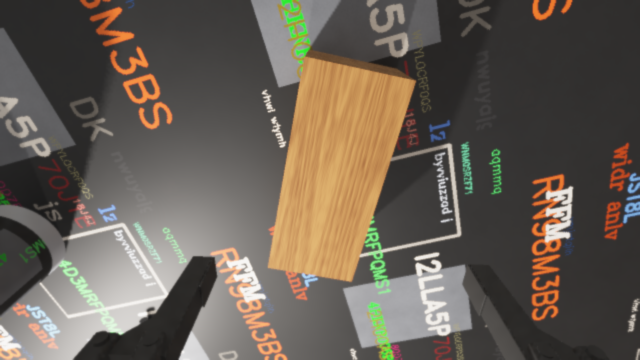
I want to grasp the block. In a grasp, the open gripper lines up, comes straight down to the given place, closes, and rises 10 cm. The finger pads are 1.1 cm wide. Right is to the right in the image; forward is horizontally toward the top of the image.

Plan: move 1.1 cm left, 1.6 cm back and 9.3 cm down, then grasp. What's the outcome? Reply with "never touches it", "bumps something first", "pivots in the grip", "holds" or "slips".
holds

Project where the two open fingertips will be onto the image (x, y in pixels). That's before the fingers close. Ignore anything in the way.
(243, 195) and (393, 199)

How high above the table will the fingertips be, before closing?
2.4 cm

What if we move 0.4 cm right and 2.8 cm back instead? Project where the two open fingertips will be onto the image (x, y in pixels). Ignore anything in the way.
(233, 314) and (461, 321)

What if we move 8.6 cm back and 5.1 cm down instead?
(256, 316) and (411, 321)
